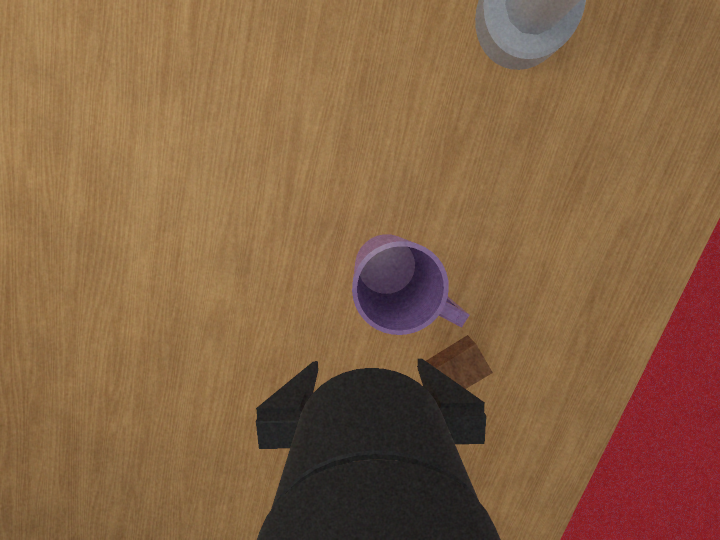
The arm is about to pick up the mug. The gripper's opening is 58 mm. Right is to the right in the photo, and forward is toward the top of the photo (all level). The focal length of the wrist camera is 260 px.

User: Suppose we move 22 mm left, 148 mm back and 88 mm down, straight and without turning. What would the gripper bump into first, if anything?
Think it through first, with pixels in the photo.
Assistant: Path of the gripper's tip: [367, 364] to [342, 450]
Height above the table: 146 mm to 58 mm
Nothing is in the way.
Answer: Nothing
